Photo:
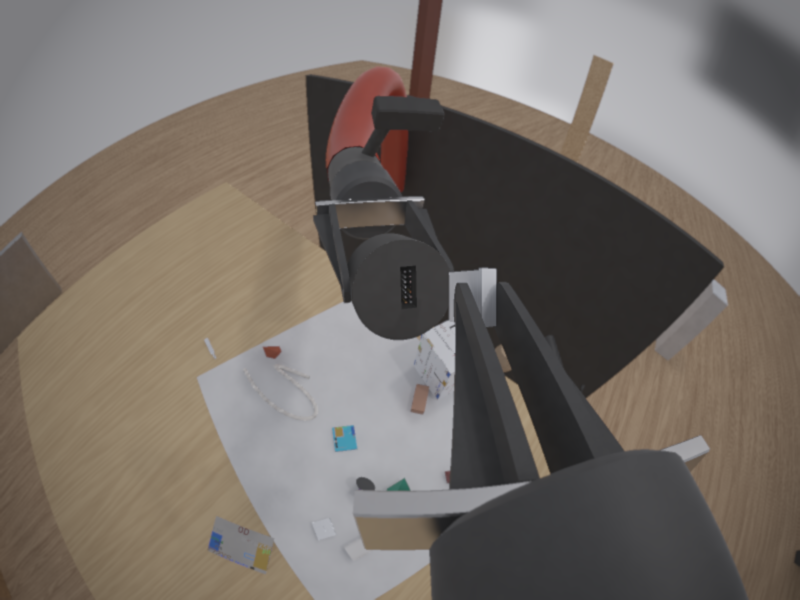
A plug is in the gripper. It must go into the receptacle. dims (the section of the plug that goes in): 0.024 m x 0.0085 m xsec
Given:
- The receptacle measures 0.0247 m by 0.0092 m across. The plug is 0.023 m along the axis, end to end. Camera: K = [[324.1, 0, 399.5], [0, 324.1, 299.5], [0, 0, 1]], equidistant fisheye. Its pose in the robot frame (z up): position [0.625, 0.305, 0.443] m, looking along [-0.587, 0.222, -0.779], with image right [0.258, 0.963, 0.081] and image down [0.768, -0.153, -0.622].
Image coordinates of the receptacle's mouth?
(408, 287)
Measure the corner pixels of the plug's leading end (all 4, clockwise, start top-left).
(448, 272), (461, 273), (461, 320), (448, 321)
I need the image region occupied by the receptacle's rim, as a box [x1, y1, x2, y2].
[400, 265, 416, 309]
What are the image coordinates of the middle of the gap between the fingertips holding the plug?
(477, 296)
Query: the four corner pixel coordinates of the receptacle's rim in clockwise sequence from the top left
(400, 266), (416, 265), (416, 307), (401, 309)
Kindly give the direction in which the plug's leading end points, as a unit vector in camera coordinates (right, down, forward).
[-0.50, -0.02, 0.87]
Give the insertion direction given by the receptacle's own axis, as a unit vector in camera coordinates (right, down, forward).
[-0.26, -0.28, 0.93]
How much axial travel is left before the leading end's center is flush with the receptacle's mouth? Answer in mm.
28 mm
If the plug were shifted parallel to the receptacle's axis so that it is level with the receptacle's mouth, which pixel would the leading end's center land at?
(435, 283)
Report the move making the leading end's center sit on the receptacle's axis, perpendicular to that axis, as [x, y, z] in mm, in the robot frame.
[0.0, -15.9, 0.0]
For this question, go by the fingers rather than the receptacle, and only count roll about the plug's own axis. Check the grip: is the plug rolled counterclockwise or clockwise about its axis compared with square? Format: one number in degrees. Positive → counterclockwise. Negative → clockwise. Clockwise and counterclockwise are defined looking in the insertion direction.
0
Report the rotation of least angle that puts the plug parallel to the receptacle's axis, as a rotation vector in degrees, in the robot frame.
[10, 12, -14]
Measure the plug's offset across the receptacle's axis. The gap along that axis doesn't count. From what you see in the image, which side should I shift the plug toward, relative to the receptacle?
The left
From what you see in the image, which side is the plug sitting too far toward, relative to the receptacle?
The right
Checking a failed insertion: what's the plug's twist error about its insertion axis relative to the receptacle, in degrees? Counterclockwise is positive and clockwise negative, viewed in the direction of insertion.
-8°
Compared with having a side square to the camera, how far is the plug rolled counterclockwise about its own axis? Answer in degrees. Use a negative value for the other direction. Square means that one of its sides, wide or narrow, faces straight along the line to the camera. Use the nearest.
+1
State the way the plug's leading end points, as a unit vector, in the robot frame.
[-0.65, -0.29, -0.70]
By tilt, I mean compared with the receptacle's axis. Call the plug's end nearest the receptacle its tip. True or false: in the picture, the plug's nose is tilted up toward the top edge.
False
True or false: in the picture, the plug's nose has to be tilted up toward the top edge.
True
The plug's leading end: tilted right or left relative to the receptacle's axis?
Left
